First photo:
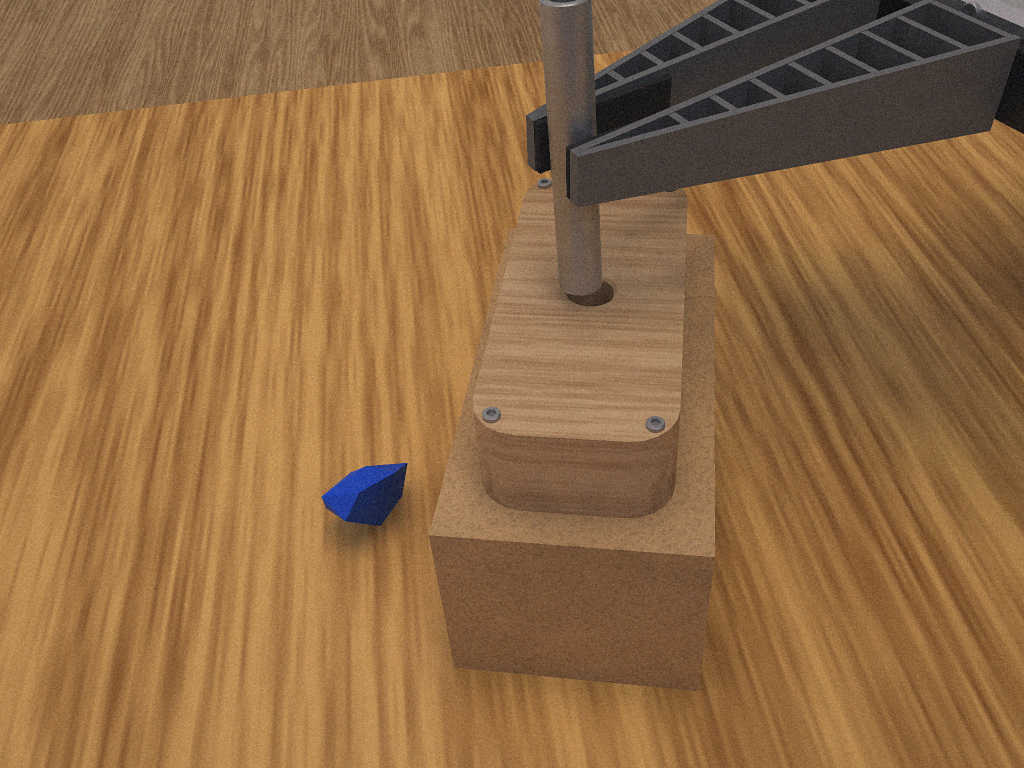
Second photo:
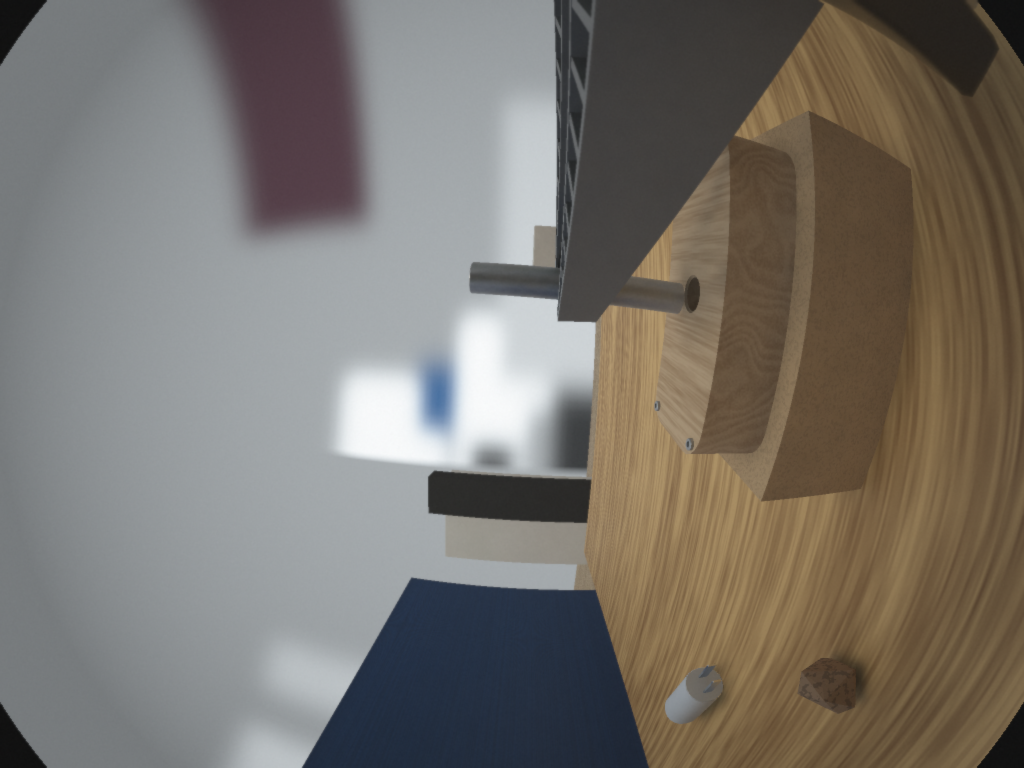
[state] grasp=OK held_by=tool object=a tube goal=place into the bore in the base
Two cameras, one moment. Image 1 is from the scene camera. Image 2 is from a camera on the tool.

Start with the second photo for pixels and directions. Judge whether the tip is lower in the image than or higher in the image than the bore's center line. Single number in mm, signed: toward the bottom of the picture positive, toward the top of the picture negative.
2.3

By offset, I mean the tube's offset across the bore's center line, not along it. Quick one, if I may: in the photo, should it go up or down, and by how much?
Up, 2.3 mm

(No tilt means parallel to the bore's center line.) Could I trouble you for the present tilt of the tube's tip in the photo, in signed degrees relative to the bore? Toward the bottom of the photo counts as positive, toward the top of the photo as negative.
+2°

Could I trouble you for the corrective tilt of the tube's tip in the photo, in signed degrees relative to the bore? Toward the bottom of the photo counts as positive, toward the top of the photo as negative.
-2°

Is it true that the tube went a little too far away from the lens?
Yes

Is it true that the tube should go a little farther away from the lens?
No

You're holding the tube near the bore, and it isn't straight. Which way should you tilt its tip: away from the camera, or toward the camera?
away

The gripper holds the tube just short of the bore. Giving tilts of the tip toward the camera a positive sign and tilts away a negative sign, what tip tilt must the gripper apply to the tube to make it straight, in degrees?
-2°

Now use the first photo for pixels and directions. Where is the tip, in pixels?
(580, 282)

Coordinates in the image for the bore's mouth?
(591, 290)

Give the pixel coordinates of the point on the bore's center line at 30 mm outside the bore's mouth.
(589, 192)

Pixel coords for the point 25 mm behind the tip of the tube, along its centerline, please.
(576, 199)

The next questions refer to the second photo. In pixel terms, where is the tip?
(678, 298)

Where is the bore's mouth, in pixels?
(691, 293)

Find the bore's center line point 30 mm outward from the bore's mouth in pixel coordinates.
(612, 285)

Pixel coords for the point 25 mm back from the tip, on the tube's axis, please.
(612, 289)

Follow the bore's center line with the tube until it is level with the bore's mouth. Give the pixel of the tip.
(688, 299)

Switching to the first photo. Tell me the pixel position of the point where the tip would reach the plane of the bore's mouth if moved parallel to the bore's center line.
(581, 295)

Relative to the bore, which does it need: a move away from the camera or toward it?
away

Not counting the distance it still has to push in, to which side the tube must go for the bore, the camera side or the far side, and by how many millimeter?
To the far side, 2.1 mm.
